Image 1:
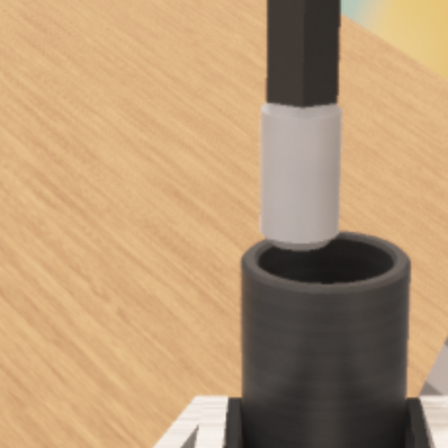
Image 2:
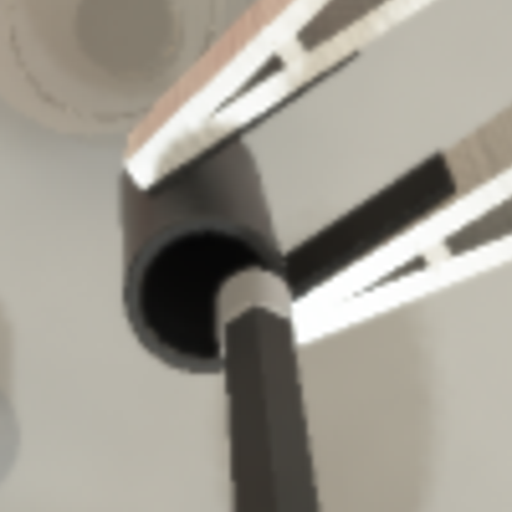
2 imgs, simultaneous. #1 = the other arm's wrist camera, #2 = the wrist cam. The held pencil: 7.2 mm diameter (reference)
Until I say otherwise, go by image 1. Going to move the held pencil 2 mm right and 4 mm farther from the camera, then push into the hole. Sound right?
Yes. It's already straight, so go ahead.
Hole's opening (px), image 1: [325, 257]
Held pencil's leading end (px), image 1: [299, 240]
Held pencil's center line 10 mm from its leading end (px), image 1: [301, 134]
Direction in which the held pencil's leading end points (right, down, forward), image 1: [-0.01, 0.94, 0.35]
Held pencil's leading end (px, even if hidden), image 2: [254, 303]
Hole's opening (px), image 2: [206, 295]
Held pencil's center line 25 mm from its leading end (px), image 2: [262, 379]
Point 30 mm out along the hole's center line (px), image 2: [219, 386]
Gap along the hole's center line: 3 mm
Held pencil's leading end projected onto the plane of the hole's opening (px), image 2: [252, 294]
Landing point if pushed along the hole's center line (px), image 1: [298, 271]
